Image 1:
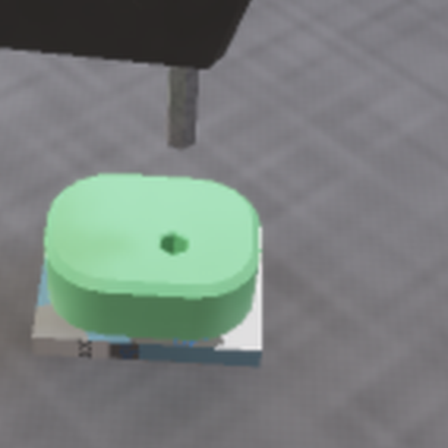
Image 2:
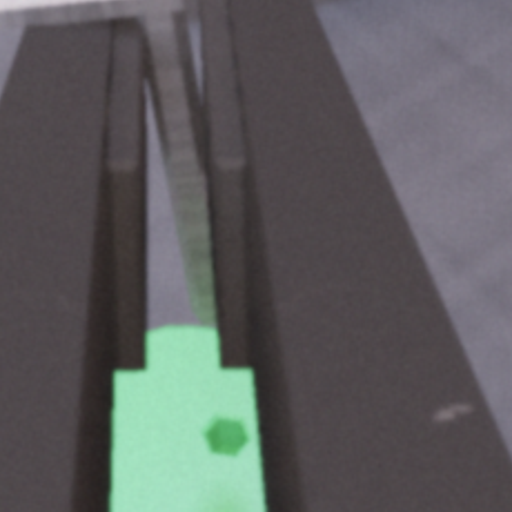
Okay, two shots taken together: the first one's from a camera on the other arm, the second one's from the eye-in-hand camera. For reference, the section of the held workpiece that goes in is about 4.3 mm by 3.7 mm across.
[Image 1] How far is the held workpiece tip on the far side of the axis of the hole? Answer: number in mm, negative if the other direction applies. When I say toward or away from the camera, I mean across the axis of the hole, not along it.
0.0
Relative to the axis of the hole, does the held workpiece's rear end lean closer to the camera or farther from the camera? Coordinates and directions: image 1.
farther
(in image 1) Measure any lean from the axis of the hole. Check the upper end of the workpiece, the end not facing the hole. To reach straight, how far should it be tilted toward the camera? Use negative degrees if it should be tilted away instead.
3°
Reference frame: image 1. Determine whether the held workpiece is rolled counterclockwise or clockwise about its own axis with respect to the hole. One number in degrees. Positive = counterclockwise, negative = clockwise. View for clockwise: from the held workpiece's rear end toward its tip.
+11
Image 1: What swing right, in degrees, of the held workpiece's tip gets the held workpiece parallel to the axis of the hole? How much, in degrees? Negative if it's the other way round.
0
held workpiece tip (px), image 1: [180, 141]
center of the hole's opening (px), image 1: [174, 242]
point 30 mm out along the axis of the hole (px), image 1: [183, 79]
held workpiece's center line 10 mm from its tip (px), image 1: [183, 79]
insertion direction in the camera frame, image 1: [-0.07, 0.62, 0.79]
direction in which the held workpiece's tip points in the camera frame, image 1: [-0.06, 0.66, 0.75]
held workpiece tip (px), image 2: [214, 310]
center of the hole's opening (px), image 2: [226, 434]
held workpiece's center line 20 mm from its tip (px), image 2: [187, 164]
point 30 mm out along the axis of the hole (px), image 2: [207, 236]
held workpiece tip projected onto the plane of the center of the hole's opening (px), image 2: [226, 434]
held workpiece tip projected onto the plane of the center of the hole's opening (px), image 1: [174, 242]
